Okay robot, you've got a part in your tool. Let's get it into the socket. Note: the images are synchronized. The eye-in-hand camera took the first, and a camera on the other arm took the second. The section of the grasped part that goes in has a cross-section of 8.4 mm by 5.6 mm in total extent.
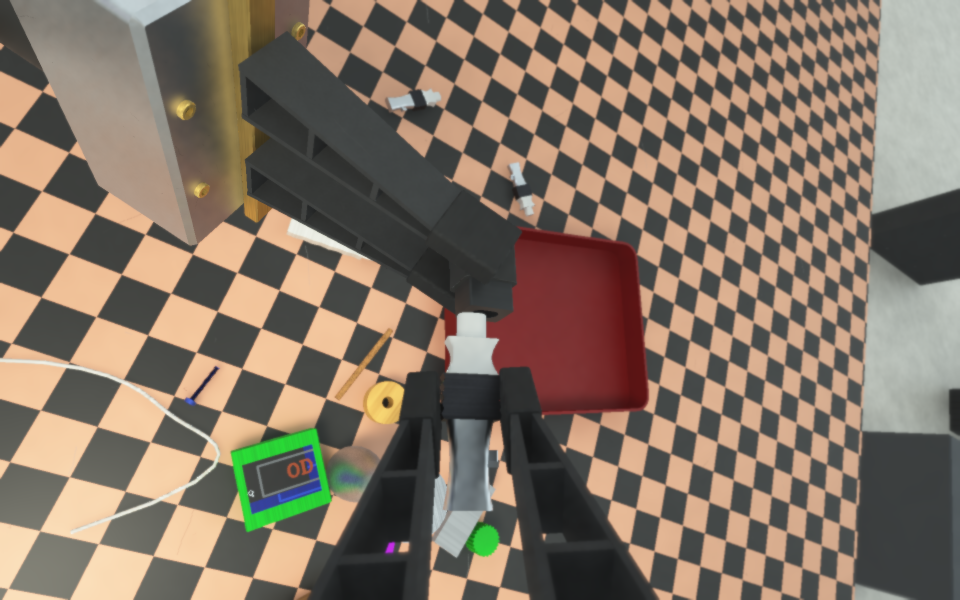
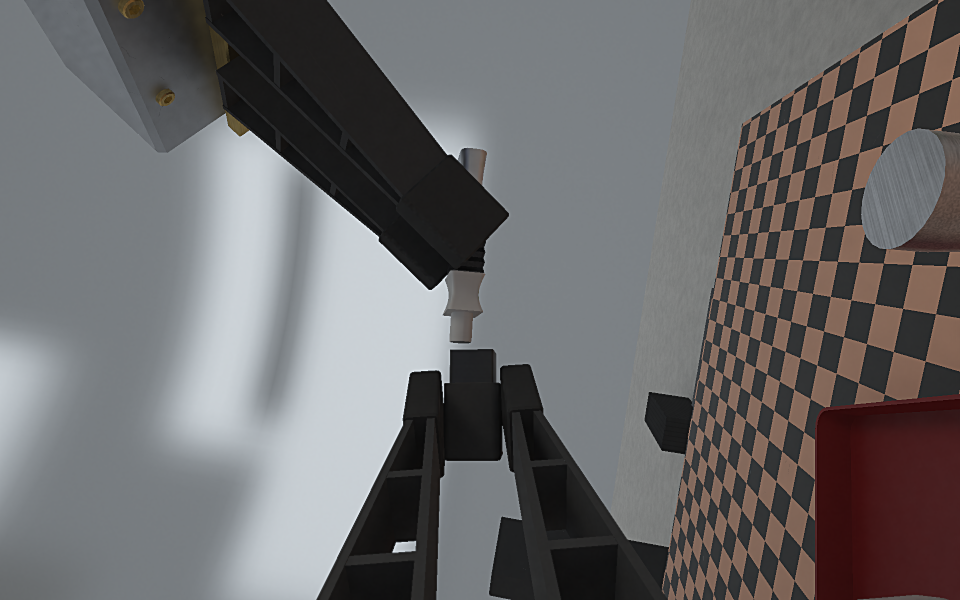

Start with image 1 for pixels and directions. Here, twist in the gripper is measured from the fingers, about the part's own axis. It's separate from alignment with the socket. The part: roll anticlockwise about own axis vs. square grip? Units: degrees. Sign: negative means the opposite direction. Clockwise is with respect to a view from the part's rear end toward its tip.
-10

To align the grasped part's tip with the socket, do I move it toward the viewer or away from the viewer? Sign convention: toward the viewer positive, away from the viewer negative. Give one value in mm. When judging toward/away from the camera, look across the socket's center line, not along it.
-5.3

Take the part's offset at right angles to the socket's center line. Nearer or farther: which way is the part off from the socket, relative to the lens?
Nearer

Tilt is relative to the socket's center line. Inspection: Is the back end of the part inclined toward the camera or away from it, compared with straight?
The back end is inclined 3° away from the camera.

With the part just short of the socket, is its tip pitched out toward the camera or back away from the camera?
Out toward the camera

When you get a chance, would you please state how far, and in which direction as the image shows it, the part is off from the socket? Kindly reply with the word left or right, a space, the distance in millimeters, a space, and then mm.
left 3.7 mm

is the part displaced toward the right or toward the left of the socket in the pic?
toward the left

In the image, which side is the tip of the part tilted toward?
Right

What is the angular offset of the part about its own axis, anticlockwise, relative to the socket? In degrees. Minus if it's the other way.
15

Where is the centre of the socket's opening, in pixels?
[484, 314]

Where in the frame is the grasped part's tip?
[471, 315]

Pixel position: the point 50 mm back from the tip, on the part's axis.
[468, 500]

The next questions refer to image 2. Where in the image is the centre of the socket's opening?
[473, 351]

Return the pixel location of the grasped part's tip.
[460, 342]

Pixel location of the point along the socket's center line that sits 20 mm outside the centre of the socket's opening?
[473, 281]

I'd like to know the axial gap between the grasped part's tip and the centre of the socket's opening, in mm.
2.1 mm

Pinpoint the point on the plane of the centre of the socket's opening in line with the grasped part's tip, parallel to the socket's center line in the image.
[460, 350]

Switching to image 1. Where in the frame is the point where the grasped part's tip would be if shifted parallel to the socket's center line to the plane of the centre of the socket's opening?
[471, 308]
